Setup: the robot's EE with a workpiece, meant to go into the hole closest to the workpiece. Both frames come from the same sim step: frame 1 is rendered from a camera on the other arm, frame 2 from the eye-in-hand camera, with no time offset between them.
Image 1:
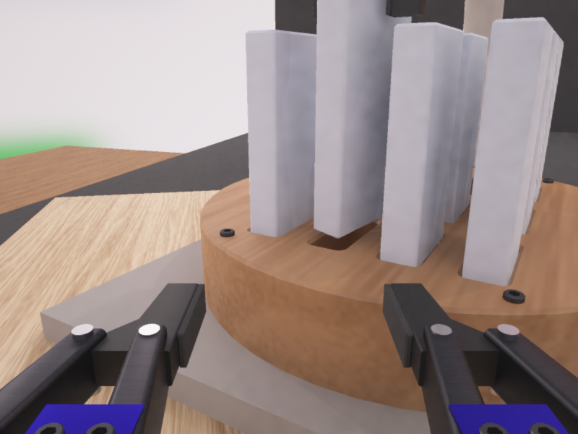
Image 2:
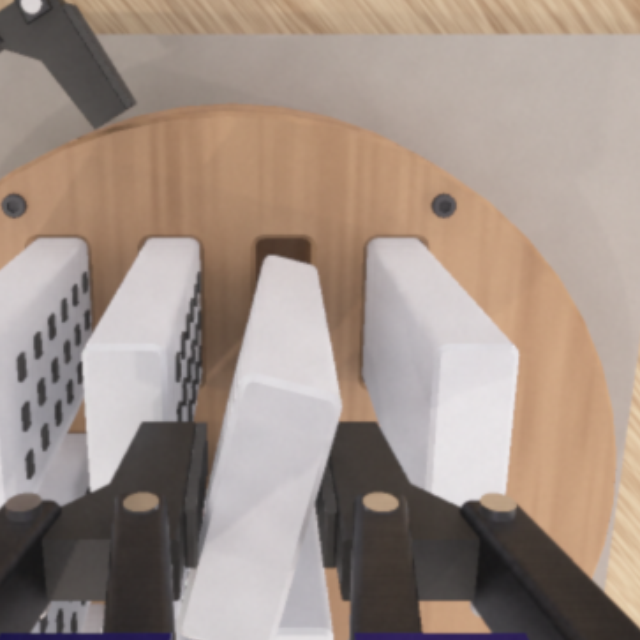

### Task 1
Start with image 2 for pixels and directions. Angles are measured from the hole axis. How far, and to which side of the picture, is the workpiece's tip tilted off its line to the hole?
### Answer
2° to the right
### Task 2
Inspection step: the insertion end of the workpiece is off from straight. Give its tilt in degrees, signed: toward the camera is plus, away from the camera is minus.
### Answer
-5°
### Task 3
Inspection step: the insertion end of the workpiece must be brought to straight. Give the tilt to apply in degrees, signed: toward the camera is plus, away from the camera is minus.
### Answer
5°
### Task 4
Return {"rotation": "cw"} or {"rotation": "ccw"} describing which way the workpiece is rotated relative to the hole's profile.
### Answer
{"rotation": "cw"}
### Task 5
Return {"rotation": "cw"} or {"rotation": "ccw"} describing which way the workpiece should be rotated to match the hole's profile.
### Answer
{"rotation": "ccw"}
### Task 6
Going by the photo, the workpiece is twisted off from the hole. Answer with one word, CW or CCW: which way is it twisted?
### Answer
CW
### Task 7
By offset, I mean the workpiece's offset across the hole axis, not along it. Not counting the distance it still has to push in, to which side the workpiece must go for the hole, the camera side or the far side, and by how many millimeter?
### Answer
To the camera side, 3.5 mm.
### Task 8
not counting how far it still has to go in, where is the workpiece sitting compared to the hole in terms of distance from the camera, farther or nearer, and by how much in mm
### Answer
farther, 3.5 mm
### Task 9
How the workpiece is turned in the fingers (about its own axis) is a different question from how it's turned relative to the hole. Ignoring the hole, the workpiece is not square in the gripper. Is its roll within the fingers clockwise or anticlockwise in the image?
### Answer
Clockwise
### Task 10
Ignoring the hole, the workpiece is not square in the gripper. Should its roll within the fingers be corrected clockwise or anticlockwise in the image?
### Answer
Anticlockwise
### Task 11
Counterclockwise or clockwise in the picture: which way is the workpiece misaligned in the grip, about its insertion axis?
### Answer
clockwise
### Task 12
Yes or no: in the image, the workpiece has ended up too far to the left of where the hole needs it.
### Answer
Yes
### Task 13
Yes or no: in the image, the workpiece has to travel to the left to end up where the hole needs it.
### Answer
No
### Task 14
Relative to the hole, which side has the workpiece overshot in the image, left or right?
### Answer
Left
